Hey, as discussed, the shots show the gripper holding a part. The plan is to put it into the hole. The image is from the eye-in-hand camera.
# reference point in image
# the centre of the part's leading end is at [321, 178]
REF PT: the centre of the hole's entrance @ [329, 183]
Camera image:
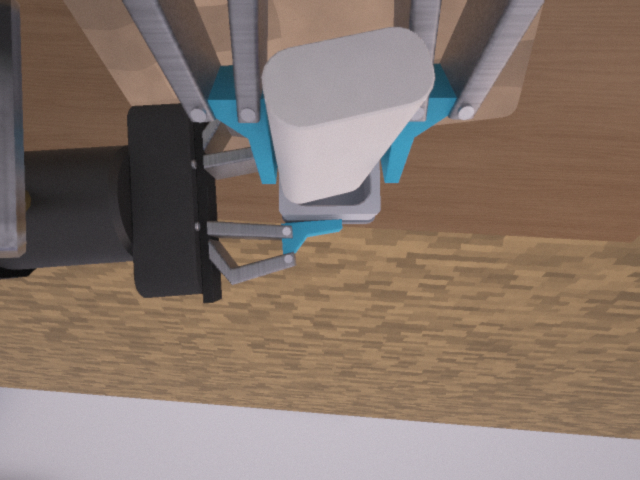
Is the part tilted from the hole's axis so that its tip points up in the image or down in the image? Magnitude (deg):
1 deg down

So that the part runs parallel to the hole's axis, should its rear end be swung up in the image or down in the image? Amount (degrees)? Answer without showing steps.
1 deg down

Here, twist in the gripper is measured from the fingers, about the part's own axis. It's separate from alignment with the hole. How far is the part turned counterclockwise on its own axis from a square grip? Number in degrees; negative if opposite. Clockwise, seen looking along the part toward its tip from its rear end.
14

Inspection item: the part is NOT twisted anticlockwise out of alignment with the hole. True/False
False

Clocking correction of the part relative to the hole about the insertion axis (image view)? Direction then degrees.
CW 14 deg

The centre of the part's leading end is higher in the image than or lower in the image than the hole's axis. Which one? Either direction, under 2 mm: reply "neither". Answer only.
neither

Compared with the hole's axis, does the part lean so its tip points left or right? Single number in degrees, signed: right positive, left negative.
-4

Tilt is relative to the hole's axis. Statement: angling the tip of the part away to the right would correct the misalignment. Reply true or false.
true

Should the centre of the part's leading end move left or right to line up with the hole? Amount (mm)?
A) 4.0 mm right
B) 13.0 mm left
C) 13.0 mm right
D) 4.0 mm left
A
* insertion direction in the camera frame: [0.00, 0.06, 1.00]
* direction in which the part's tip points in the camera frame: [-0.06, 0.08, 0.99]
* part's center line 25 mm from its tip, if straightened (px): [322, 164]
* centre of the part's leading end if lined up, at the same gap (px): [330, 177]
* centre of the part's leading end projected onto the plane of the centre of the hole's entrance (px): [321, 183]
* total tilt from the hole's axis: 4 deg
